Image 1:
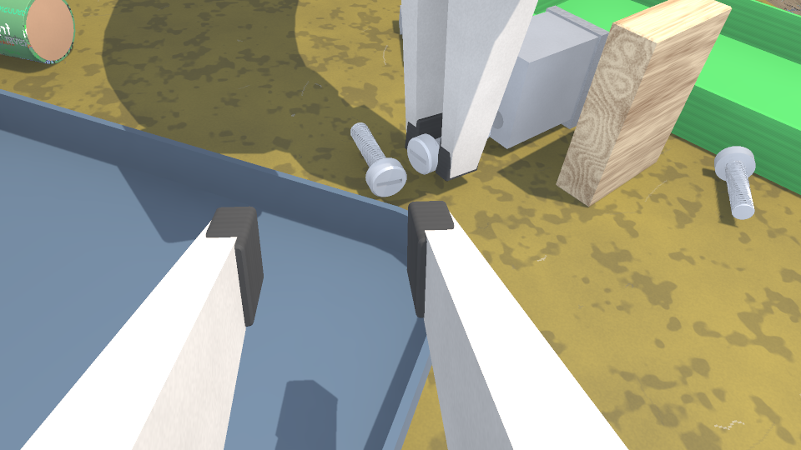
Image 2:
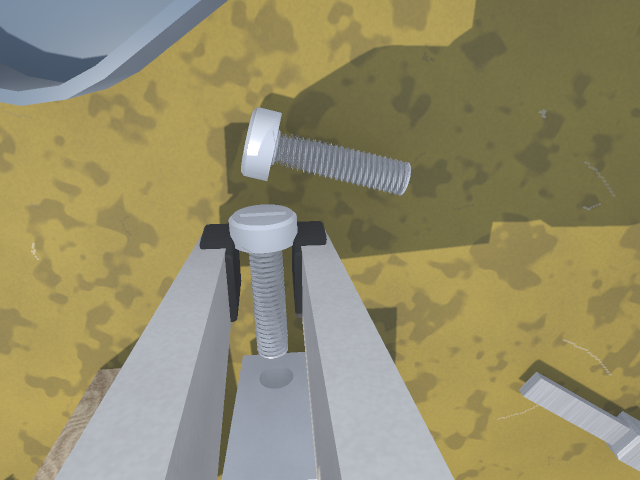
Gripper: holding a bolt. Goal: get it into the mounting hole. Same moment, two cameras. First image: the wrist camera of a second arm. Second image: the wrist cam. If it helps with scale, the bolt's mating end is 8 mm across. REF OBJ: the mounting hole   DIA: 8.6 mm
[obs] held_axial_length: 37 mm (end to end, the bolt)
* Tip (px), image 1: [484, 129]
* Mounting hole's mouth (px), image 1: [495, 119]
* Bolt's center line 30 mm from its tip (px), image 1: [430, 151]
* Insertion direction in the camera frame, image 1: [0.78, -0.39, 0.49]
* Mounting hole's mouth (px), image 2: [276, 377]
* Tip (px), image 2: [273, 349]
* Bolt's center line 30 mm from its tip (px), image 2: [264, 241]
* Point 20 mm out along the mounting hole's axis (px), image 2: [269, 309]
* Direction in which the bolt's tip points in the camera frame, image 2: [0.02, 0.92, 0.40]
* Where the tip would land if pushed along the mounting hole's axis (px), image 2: [275, 370]
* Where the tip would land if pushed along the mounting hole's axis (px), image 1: [495, 125]

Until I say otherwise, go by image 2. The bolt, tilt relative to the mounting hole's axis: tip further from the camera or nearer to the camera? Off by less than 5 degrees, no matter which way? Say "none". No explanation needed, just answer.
none

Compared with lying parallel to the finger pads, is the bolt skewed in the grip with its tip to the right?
Yes

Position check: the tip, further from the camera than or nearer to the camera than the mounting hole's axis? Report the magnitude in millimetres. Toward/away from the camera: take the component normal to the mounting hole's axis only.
Further, 3 mm

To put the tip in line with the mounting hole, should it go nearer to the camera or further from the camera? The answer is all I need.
Nearer

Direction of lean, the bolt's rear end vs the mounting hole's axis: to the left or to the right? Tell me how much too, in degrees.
Right, 1 degree

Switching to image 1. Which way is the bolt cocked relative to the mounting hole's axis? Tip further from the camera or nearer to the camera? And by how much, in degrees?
0 degrees
